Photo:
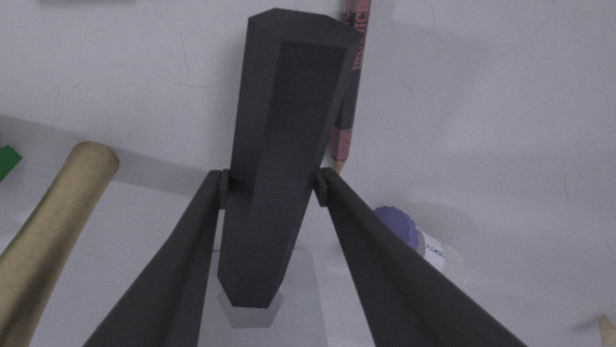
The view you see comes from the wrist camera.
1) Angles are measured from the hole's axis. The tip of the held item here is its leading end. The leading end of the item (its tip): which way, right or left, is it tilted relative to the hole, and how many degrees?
Left, 9.0°
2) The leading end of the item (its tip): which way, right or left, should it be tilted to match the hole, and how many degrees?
Right, 9.0°
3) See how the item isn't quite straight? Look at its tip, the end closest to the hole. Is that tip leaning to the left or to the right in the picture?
Left
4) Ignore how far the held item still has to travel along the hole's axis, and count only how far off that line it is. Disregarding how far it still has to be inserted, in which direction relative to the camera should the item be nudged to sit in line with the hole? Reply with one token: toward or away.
toward
